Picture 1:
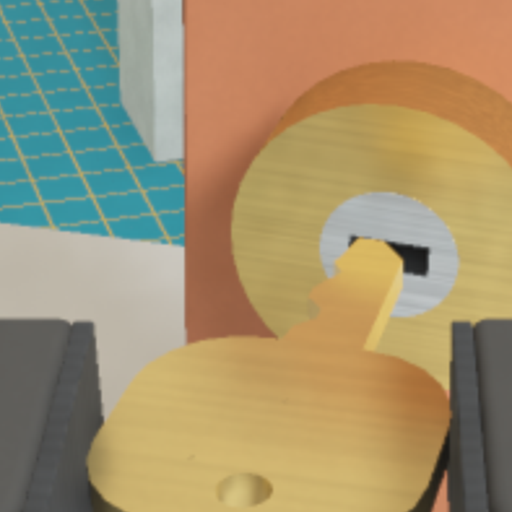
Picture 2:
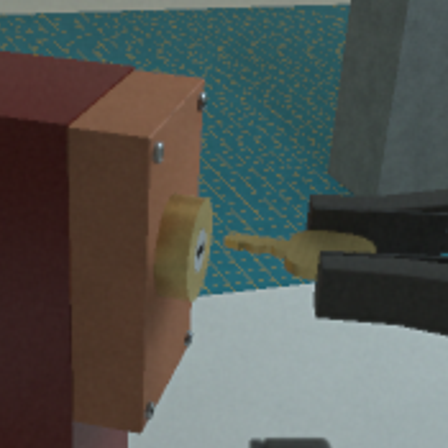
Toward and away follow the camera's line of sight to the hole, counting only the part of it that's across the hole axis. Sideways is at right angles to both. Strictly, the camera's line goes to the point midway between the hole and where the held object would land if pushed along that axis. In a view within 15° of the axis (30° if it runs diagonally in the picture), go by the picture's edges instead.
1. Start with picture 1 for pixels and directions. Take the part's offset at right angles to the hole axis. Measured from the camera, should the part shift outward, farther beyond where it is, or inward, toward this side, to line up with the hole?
Outward
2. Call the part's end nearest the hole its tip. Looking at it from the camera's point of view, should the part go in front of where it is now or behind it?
behind
